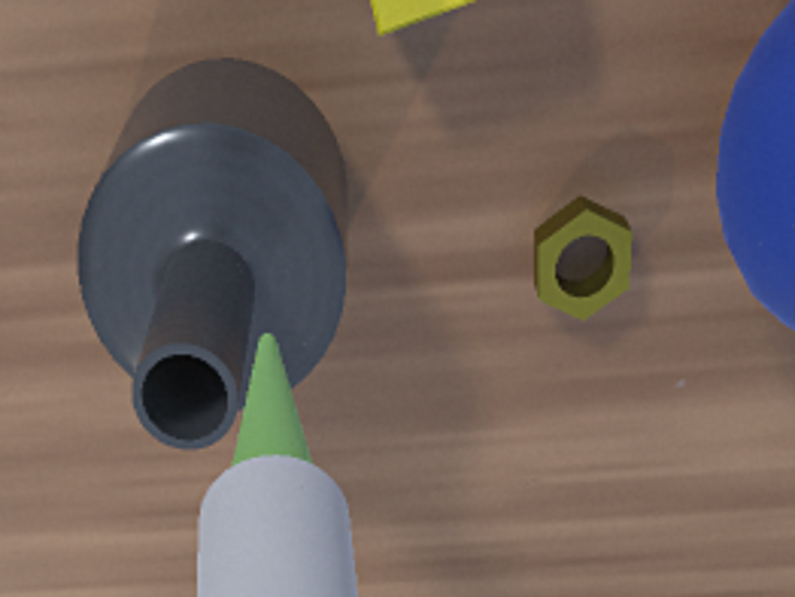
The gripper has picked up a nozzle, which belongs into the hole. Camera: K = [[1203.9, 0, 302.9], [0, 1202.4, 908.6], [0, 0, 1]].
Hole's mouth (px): (184, 398)
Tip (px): (267, 342)
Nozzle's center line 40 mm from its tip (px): (274, 531)
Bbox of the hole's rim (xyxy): [141, 354, 228, 440]
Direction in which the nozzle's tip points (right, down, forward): [-0.04, -0.77, 0.63]
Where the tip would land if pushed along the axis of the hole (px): (270, 322)
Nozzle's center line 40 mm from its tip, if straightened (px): (247, 503)
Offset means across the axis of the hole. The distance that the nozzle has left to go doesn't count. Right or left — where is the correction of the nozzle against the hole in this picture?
Left
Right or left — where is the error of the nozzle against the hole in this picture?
Right
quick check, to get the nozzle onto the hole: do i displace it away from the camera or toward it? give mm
away from the camera, 12.0 mm
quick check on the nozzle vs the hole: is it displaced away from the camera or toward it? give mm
toward the camera, 12.0 mm
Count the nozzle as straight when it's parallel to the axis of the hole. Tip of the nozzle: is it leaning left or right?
Left.
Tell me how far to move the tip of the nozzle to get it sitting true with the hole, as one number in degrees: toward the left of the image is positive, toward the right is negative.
-4.7°
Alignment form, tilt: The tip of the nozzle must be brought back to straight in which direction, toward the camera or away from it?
The tip must be brought back 3.5° away from the camera.
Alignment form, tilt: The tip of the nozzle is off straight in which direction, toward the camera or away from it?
The tip is off straight by 3.5° toward the camera.
